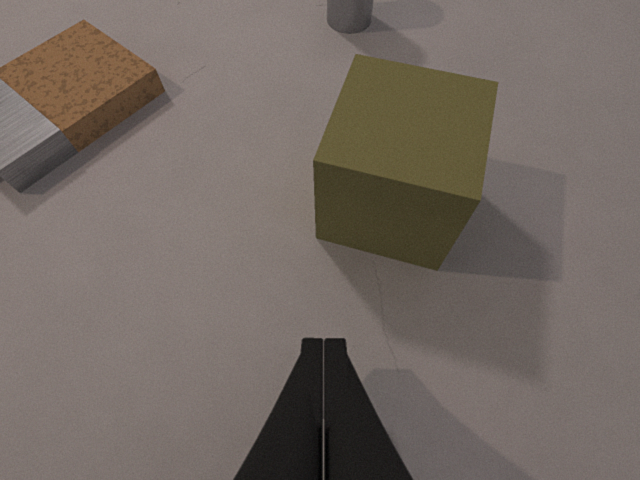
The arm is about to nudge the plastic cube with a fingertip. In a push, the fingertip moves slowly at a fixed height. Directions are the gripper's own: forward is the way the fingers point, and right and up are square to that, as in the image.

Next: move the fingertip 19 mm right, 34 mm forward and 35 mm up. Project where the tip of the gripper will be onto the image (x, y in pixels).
[382, 210]

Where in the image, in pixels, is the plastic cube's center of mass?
[398, 167]

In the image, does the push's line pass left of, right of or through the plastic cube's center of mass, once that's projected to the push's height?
Through it

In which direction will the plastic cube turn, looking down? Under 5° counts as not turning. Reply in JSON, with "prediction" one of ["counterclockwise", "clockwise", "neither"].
{"prediction": "neither"}
